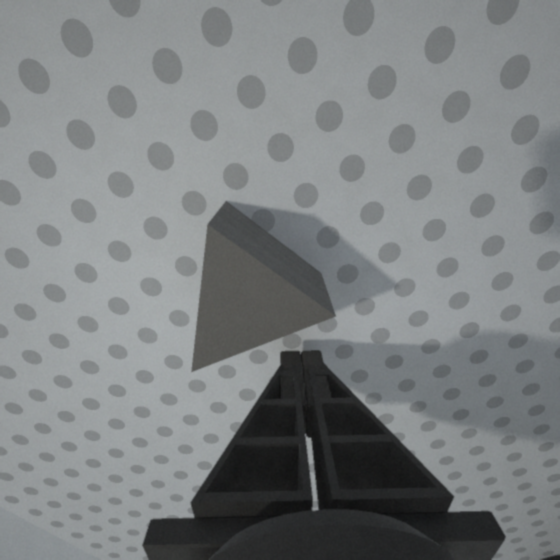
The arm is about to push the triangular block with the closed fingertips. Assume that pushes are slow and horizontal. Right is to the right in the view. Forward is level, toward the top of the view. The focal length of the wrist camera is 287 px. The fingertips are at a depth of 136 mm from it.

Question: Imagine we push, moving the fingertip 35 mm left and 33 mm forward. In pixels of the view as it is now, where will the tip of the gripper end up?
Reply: [219, 307]

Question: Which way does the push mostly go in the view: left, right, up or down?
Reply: left

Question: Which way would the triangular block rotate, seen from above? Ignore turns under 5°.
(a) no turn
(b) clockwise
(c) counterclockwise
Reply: b

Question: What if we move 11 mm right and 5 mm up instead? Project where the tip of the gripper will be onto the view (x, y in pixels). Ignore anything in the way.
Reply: [326, 373]
